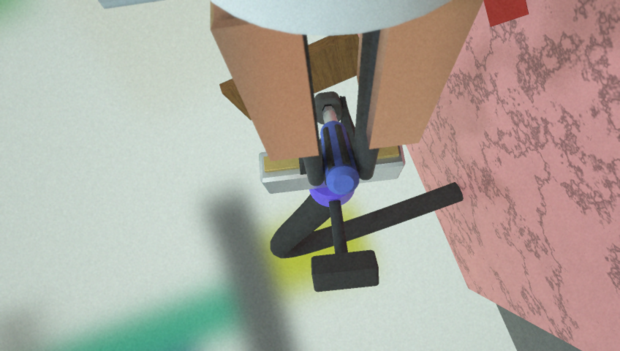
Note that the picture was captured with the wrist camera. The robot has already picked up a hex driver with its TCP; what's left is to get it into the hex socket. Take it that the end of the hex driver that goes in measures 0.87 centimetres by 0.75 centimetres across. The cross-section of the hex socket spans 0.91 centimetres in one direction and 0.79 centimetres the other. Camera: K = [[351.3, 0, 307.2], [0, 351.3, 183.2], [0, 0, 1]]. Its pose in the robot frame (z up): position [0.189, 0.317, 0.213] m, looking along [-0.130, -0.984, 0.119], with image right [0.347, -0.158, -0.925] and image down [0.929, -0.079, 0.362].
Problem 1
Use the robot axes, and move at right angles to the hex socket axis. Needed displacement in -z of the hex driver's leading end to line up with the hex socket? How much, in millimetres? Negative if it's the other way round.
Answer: 0

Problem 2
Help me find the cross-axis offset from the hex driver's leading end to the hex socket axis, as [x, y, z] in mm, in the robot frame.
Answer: [0.0, 0.0, 0.0]

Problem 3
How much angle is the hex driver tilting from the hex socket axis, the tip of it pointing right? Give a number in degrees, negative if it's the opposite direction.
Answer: 0

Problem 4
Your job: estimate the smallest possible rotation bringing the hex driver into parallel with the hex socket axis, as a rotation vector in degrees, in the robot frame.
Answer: [0, 0, 0]
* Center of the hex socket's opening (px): [328, 109]
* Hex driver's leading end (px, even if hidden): [328, 111]
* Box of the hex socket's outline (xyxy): [322, 103, 334, 115]
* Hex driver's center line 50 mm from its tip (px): [334, 141]
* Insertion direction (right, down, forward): [-0.02, -0.52, 0.85]
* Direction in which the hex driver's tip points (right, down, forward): [-0.02, -0.52, 0.85]
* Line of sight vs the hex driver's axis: 20°
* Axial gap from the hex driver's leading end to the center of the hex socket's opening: 3 mm
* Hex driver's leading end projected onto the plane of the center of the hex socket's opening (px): [328, 109]
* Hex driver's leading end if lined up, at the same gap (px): [328, 111]
